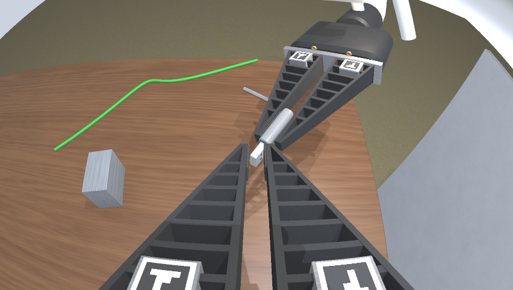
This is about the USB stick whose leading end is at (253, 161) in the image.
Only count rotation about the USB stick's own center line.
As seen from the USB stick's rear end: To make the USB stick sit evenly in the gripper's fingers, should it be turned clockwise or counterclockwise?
clockwise
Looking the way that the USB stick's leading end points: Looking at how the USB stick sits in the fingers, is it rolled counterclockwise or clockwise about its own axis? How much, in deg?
17 degrees counterclockwise
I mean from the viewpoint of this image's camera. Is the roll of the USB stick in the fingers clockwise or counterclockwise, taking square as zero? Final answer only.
clockwise
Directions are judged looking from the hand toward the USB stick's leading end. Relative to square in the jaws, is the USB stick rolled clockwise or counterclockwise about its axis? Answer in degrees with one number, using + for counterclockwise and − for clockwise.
17
